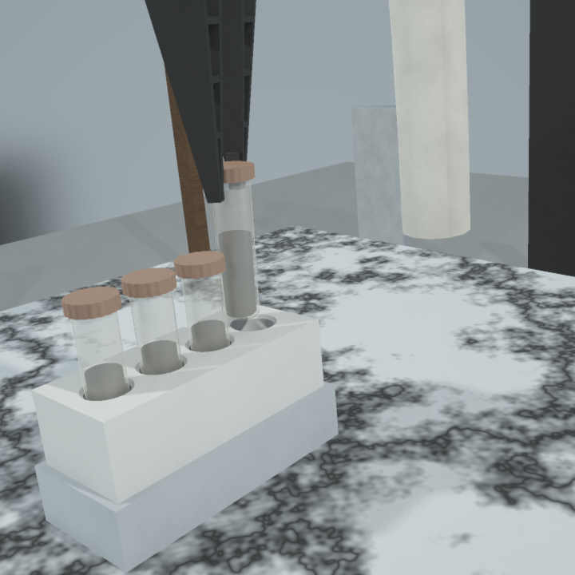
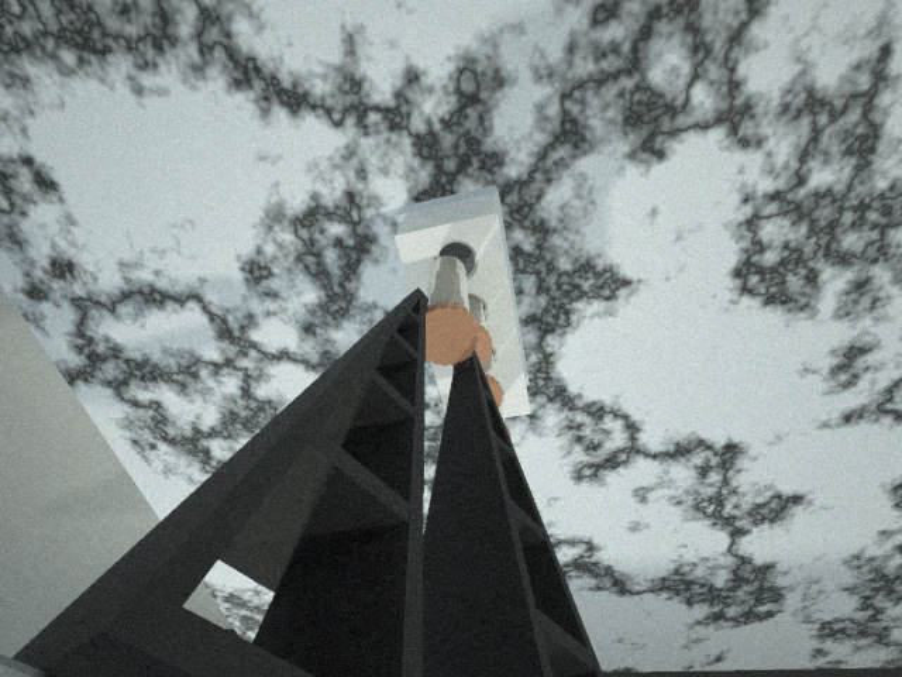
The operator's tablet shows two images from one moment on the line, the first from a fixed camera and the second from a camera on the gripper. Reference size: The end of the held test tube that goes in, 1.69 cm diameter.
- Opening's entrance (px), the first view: (253, 322)
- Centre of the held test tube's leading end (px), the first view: (241, 314)
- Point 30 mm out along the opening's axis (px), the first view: (246, 258)
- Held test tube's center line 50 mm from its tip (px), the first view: (232, 205)
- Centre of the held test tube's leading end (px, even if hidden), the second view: (447, 272)
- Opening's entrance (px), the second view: (456, 262)
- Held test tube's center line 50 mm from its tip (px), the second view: (446, 315)
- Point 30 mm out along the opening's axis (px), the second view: (454, 284)
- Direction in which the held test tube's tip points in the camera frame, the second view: [0.00, -0.46, 0.89]
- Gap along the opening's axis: 4.2 mm
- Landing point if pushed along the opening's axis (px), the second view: (448, 269)
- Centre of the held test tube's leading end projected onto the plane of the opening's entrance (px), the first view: (242, 322)
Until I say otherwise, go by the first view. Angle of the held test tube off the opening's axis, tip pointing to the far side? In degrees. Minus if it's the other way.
0.8
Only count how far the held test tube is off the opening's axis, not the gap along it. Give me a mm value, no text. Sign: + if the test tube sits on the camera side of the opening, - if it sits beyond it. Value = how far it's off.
-1.4
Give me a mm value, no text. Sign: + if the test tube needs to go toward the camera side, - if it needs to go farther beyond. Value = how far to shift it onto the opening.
1.4
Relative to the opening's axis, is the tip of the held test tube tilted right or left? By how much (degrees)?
Left, 1.8°
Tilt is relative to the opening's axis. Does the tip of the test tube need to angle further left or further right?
Further right
